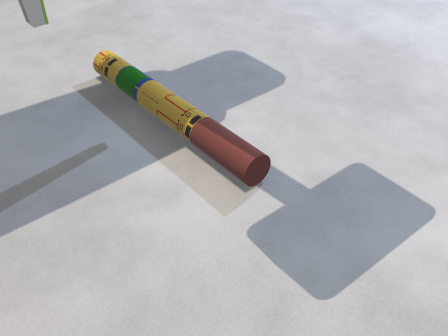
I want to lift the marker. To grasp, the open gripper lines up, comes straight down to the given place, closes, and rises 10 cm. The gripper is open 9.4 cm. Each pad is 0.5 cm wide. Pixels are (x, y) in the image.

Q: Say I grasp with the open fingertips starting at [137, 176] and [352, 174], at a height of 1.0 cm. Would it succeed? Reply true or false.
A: false
